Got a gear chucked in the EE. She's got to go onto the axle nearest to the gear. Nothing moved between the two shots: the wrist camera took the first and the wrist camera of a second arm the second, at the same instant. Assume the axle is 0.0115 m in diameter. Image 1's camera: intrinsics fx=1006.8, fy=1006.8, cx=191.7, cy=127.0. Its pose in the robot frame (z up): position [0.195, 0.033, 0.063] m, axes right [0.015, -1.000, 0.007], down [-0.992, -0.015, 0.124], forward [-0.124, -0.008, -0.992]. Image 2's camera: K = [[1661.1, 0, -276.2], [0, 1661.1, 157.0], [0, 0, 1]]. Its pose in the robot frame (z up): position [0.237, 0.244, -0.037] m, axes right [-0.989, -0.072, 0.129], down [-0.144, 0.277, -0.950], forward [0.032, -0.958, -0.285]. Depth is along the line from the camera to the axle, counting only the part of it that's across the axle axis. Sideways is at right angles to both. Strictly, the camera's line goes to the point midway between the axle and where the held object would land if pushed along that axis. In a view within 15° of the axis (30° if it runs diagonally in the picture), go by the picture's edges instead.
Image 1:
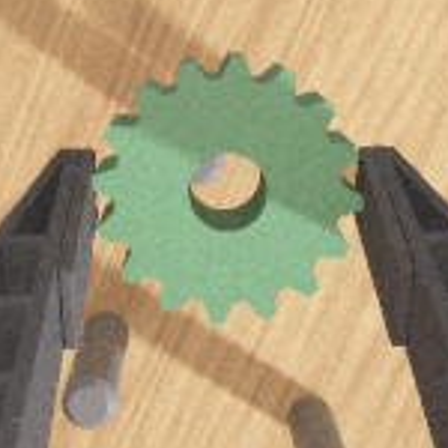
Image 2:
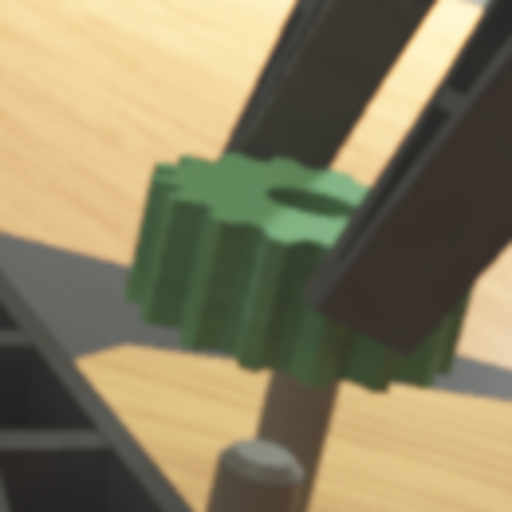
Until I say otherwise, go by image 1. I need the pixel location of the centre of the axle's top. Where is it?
(197,158)

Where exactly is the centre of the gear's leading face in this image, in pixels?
(223,174)

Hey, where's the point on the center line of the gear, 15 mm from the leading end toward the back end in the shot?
(227,189)

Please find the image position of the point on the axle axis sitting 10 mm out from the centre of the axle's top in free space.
(197,166)

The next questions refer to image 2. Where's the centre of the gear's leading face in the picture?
(283,324)

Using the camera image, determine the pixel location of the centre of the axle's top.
(263,452)

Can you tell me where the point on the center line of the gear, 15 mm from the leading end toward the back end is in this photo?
(308,222)

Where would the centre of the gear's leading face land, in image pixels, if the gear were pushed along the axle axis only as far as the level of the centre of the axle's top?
(256,437)

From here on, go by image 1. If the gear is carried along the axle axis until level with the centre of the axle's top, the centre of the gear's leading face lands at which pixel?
(220,158)

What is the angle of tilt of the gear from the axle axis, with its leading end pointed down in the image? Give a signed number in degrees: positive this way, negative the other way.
0

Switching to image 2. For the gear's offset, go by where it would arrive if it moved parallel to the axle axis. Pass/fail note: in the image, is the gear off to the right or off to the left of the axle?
Off to the left

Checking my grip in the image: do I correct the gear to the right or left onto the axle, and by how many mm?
Right, 1 mm

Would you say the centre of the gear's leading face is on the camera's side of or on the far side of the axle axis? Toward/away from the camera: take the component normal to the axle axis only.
Far side

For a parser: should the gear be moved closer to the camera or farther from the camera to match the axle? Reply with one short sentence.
It should be moved closer to the camera.
